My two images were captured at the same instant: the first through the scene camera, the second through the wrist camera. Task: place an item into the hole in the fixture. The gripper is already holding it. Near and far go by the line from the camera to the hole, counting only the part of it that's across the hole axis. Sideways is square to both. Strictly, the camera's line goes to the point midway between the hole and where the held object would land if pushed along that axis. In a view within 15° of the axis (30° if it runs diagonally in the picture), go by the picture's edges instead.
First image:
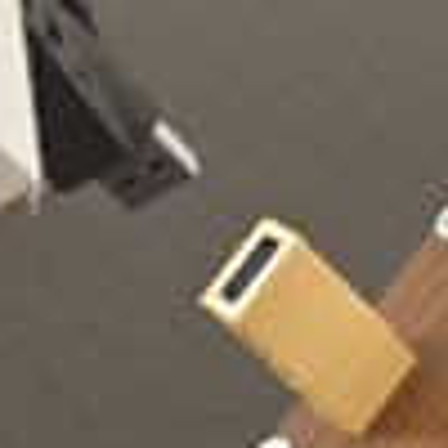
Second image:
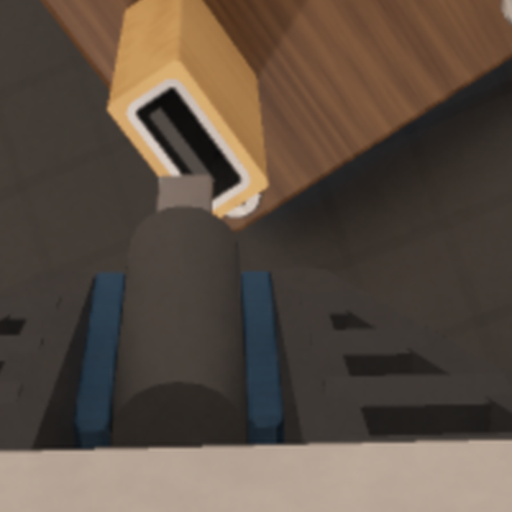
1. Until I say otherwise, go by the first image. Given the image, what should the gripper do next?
Twist the item 34° anticlockwise, as seen from its rear end. Then slide it straight in.
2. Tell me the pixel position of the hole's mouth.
(249, 269)
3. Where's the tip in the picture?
(162, 184)
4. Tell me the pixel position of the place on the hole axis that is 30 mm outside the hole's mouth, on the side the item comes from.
(136, 159)
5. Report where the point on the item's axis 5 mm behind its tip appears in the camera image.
(143, 165)
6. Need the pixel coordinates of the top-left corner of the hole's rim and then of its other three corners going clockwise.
(265, 231), (284, 242), (234, 307), (215, 295)
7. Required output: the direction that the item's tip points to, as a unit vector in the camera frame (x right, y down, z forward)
[0.48, 0.46, 0.74]
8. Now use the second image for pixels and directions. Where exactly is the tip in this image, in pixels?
(187, 238)
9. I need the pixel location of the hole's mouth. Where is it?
(189, 146)
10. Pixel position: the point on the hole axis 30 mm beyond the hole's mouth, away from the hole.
(186, 270)
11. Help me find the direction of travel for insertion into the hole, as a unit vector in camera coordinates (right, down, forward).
[-0.10, -0.46, 0.88]
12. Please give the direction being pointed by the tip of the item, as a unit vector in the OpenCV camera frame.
[-0.10, -0.46, 0.88]
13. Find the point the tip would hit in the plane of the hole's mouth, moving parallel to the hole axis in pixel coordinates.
(189, 146)
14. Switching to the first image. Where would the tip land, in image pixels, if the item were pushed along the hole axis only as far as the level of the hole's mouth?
(249, 269)
